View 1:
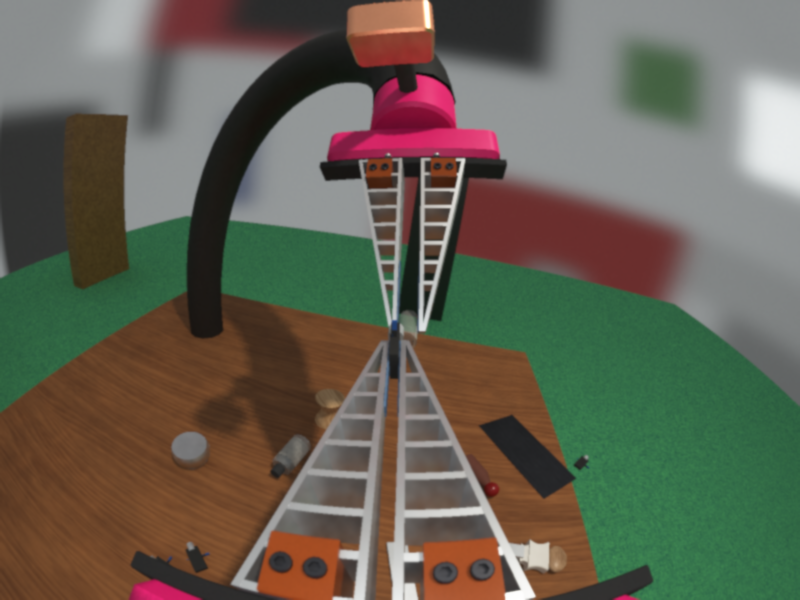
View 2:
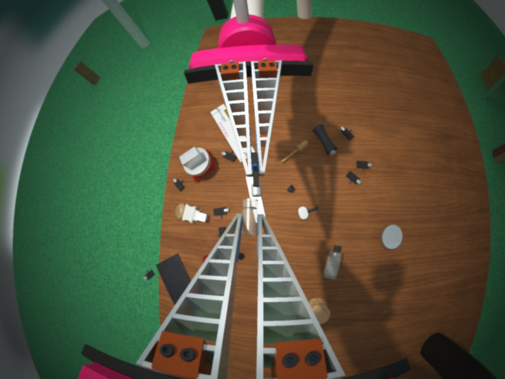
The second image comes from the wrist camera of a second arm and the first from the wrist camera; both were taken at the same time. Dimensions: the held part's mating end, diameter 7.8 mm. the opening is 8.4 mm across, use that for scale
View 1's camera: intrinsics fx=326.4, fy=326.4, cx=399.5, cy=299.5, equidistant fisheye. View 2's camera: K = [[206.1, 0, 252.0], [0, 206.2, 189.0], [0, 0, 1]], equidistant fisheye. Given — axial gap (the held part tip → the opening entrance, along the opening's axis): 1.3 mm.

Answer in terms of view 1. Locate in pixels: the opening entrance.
(405, 341)

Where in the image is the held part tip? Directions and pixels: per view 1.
(396, 328)

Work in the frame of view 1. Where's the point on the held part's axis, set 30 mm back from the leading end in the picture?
(394, 364)

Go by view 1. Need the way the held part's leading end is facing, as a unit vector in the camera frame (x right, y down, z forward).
[0.02, -0.46, 0.89]

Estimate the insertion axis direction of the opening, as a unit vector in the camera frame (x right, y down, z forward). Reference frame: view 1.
[0.09, -0.40, 0.91]

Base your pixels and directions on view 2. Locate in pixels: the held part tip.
(256, 195)

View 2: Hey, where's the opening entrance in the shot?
(250, 199)

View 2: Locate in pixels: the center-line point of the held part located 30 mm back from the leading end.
(254, 158)

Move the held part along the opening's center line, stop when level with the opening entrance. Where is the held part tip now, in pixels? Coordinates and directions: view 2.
(256, 197)

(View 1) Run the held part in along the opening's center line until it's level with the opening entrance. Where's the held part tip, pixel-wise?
(396, 327)

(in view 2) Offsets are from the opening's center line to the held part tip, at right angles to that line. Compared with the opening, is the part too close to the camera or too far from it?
Too close

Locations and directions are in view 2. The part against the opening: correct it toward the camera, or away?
away

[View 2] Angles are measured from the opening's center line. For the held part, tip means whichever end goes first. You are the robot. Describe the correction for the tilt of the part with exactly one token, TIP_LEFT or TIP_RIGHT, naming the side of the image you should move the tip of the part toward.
TIP_LEFT

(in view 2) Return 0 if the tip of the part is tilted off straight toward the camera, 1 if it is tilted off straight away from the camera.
0

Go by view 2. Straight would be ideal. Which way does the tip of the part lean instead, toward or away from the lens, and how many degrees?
Toward the lens, 3°

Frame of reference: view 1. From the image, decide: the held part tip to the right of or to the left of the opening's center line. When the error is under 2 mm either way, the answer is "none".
Left

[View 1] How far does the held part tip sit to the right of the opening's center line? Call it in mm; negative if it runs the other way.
-6.3
